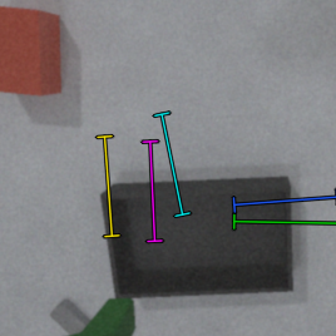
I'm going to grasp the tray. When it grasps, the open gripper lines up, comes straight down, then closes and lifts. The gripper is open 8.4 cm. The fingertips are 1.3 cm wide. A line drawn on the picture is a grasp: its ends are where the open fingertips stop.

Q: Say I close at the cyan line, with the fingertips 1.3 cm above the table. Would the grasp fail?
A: No
